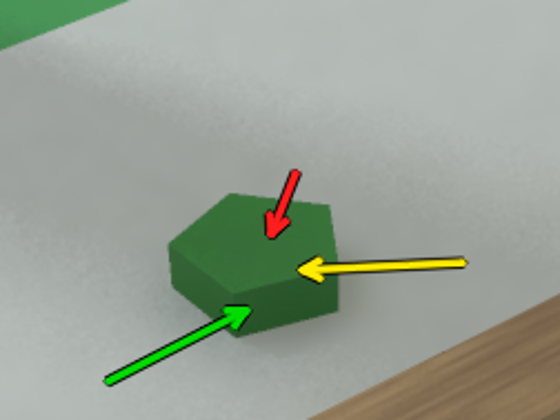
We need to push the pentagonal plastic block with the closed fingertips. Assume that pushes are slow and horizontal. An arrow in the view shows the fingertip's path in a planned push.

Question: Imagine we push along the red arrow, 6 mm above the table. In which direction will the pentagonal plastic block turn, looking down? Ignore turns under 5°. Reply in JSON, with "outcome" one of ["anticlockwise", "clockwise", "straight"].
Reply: {"outcome": "straight"}
